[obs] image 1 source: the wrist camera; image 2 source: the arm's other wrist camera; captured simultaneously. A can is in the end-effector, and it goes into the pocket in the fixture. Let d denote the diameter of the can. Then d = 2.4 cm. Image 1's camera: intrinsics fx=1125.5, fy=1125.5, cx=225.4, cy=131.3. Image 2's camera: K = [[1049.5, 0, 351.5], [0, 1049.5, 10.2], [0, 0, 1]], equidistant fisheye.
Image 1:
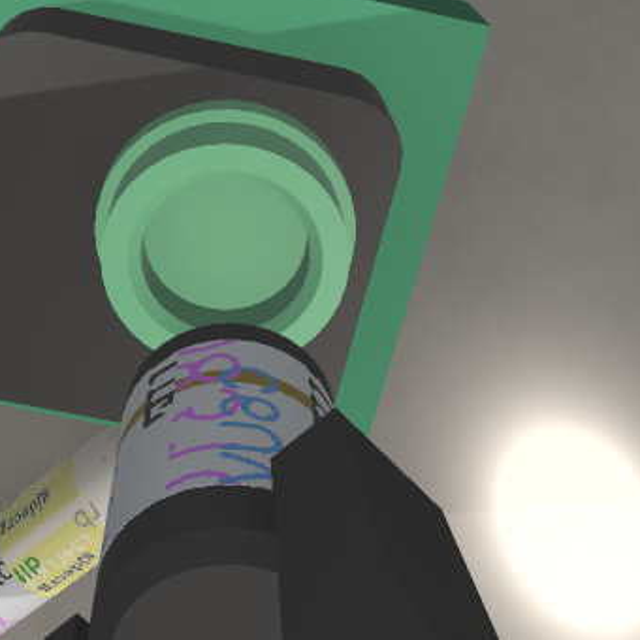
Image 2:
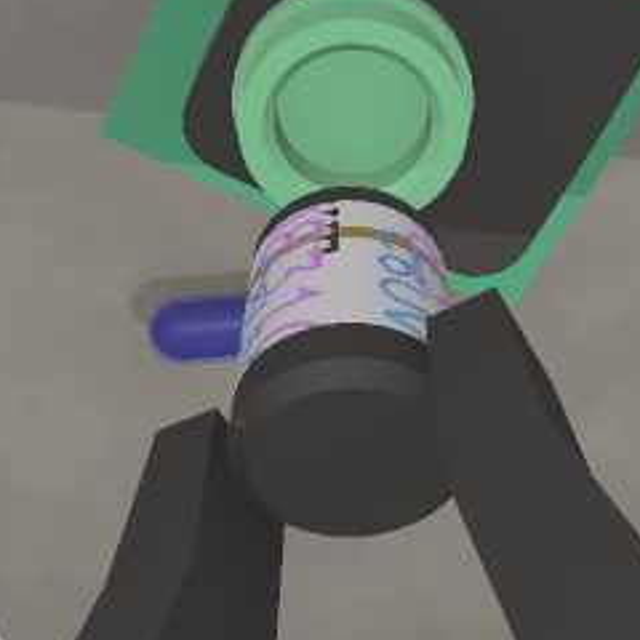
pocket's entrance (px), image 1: (225, 261)
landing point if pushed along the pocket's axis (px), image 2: (348, 130)
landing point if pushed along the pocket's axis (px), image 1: (229, 258)
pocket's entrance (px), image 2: (353, 128)
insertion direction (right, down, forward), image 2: [0.00, -0.31, 0.95]
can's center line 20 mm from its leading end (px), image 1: (229, 519)
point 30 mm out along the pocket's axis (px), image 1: (224, 364)

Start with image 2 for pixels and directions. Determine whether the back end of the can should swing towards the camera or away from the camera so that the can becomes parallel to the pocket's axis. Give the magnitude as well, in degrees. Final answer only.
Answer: 0 degrees
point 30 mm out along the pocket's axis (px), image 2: (353, 219)
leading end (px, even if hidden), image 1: (229, 406)
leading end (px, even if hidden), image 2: (348, 262)
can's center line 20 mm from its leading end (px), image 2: (349, 355)
